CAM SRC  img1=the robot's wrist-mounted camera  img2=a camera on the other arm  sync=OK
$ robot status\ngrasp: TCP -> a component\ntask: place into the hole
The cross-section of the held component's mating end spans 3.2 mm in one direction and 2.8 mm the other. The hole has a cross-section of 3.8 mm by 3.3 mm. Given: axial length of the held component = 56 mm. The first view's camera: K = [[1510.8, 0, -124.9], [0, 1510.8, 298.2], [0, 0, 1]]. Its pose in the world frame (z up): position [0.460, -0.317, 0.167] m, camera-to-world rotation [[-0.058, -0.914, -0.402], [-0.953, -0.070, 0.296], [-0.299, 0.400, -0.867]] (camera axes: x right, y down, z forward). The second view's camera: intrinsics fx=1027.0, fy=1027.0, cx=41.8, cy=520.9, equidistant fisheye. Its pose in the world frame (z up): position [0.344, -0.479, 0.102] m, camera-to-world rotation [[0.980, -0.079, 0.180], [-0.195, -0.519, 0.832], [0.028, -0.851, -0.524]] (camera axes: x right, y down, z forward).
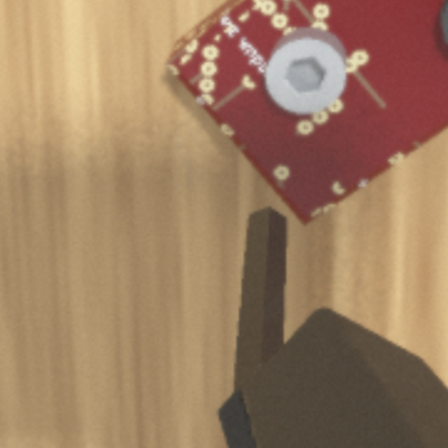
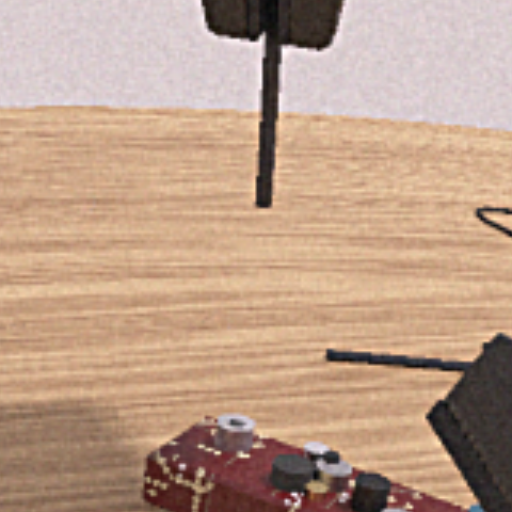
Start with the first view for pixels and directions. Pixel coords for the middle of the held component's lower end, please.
(266, 225)
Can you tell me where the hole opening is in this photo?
(305, 76)
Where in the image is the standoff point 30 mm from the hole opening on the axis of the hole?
(286, 176)
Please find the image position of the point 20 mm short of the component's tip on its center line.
(258, 357)
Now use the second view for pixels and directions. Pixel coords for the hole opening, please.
(236, 422)
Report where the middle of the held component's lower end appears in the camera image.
(263, 206)
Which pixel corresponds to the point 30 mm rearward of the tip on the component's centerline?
(272, 42)
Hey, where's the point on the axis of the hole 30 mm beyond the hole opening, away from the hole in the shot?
(253, 276)
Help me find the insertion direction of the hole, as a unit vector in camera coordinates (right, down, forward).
[-0.03, 0.85, 0.52]
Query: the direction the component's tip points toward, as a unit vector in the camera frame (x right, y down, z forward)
[0.02, 0.82, 0.57]
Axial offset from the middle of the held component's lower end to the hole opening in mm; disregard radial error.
43 mm
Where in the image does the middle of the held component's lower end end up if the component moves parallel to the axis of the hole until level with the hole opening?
(238, 420)
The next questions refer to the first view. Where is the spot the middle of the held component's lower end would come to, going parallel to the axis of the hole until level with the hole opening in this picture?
(299, 68)
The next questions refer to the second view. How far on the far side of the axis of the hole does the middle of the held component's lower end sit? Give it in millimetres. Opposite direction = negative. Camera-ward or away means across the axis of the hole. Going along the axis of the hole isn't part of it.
1
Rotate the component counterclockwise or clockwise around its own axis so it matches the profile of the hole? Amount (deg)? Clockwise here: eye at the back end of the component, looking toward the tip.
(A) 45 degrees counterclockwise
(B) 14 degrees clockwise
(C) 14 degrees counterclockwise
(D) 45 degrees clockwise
B
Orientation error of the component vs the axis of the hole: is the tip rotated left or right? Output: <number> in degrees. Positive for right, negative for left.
2
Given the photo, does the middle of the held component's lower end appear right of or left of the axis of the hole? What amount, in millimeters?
0 mm
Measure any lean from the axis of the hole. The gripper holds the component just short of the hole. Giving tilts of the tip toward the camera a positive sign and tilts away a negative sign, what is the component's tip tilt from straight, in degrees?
-4°
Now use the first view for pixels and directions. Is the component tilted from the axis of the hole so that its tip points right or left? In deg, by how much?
Left, 3 degrees
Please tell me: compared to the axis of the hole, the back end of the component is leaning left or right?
Right
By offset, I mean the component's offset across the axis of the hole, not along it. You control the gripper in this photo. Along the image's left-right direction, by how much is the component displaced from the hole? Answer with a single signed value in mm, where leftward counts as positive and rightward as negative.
+1 mm
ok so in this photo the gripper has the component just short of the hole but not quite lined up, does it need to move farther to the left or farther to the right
farther to the right
